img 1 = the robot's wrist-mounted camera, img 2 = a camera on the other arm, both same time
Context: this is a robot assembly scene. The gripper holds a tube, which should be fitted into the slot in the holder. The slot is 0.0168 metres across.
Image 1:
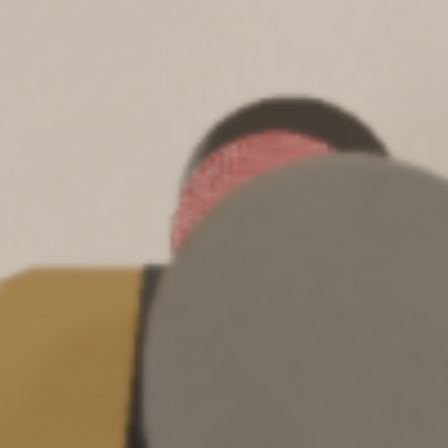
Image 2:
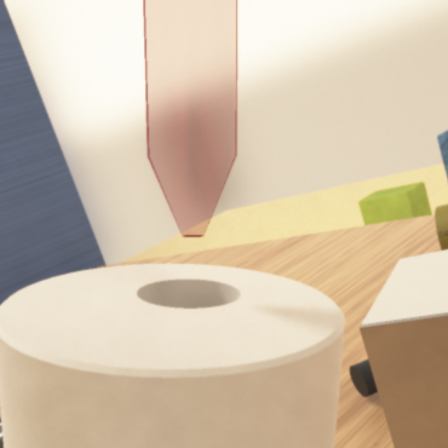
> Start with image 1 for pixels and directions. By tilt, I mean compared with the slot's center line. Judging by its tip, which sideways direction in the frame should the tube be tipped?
Right
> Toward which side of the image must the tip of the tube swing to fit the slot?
Right
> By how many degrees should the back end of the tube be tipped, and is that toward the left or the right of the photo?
4°, toward the left.
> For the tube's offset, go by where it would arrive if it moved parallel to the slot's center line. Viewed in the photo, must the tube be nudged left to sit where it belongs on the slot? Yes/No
No
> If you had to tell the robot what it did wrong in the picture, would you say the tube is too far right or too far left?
I'd say it's too far left.
